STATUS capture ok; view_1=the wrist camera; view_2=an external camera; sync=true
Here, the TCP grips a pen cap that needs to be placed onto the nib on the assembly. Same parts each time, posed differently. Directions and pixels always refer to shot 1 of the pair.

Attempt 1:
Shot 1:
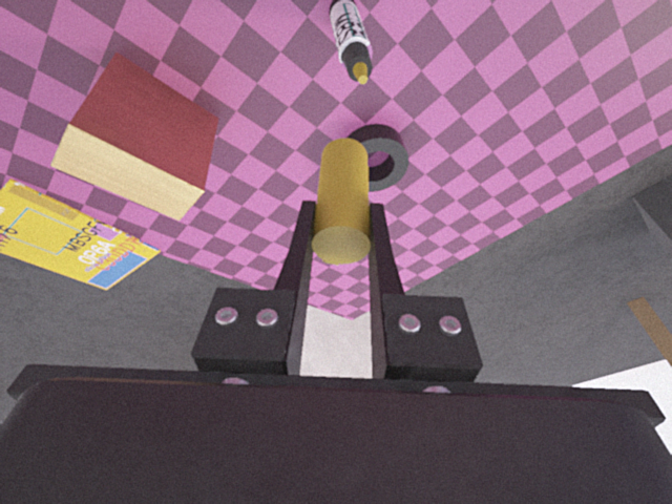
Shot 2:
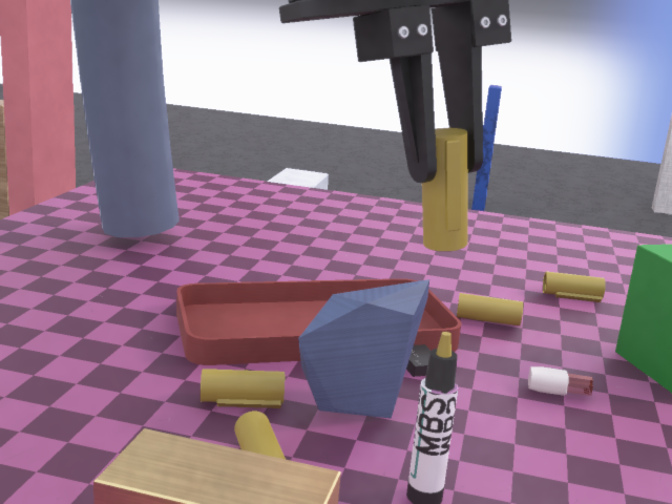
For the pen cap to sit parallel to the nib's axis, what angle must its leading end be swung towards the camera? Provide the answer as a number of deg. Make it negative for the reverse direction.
4.4

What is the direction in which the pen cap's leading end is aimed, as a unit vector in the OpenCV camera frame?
[0.03, -0.76, 0.65]

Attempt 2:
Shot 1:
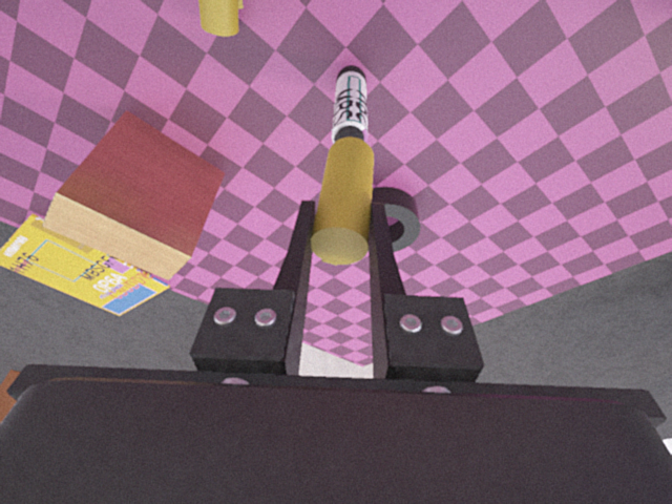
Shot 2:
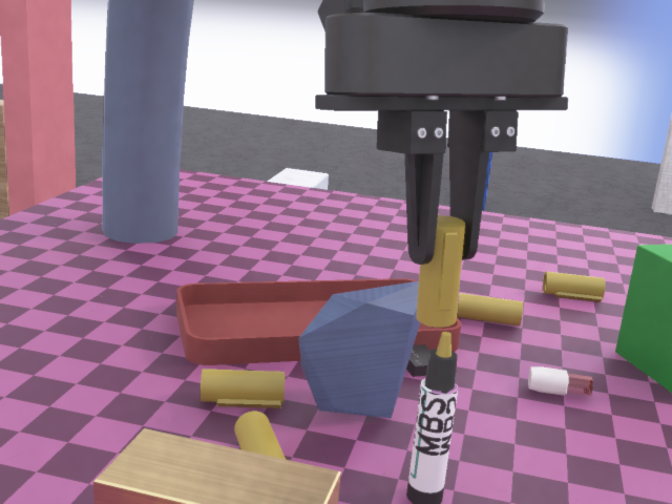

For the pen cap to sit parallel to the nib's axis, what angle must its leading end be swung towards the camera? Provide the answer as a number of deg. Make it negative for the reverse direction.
-1.2

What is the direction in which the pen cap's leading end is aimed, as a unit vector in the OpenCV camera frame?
[0.10, -0.77, 0.63]

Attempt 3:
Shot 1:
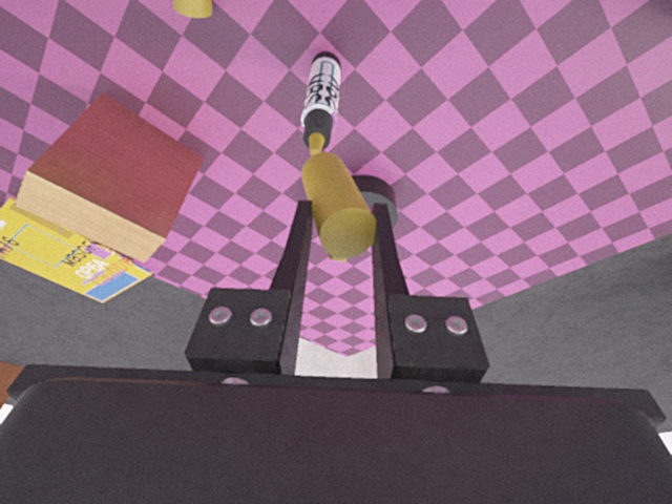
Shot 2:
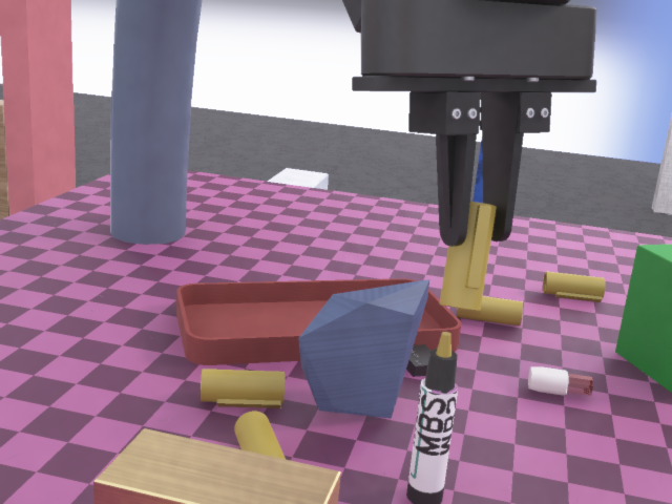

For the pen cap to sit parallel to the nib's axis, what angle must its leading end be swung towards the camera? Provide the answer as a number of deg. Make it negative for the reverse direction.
16.6

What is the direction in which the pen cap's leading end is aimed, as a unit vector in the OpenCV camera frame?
[-0.20, -0.56, 0.80]
